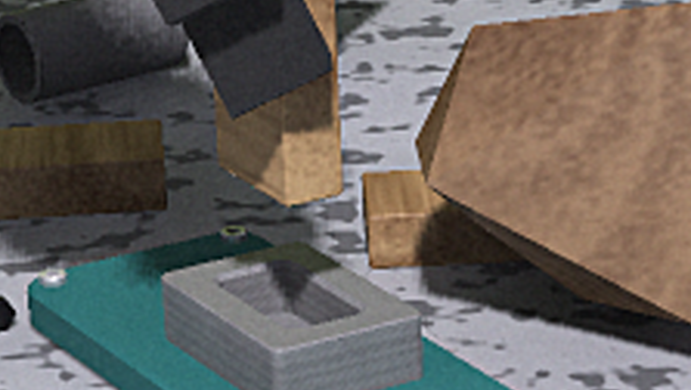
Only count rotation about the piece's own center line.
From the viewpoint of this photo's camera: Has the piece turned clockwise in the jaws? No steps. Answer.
no

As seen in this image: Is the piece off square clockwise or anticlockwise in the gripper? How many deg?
anticlockwise, 26 deg
